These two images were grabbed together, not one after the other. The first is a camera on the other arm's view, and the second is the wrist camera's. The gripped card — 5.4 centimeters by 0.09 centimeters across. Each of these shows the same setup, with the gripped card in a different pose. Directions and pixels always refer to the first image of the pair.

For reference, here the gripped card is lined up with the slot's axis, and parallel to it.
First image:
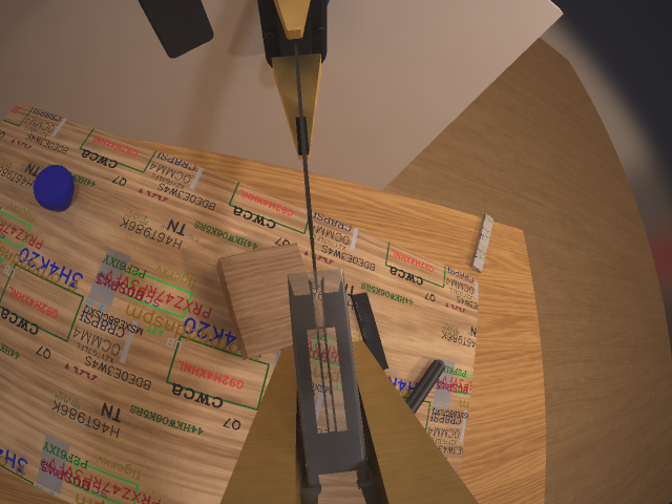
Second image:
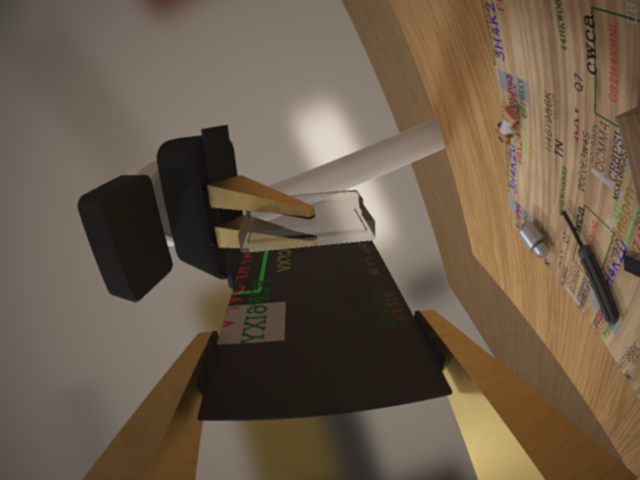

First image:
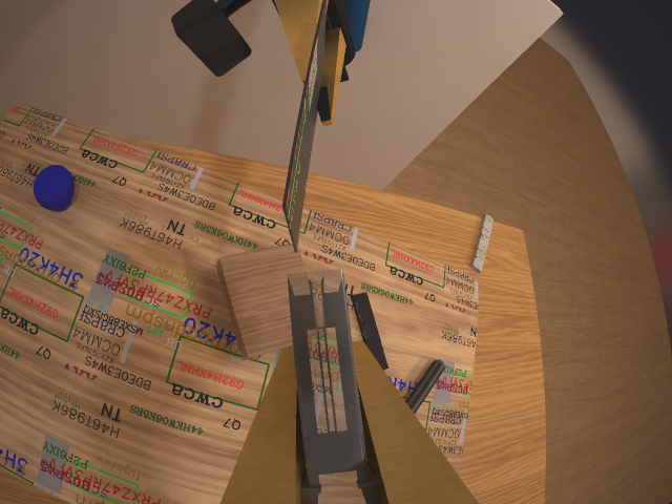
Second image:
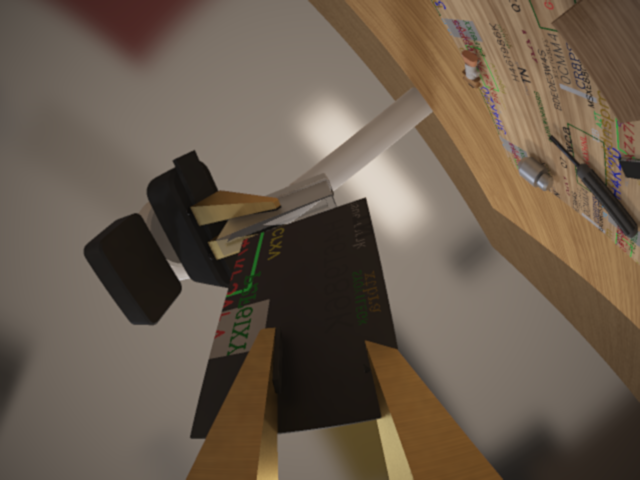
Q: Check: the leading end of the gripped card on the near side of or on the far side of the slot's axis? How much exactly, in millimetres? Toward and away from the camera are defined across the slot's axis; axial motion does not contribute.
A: 16 mm to the far side
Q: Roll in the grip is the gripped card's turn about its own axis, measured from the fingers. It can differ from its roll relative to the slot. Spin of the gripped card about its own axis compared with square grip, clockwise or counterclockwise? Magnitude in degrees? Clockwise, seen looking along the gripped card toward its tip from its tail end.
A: 19° counterclockwise
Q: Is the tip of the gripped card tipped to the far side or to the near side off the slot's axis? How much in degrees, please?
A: 9° to the far side
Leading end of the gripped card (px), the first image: (291, 234)
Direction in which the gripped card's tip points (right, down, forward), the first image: [-0.11, 0.97, -0.22]
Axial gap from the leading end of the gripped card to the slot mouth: 29 mm
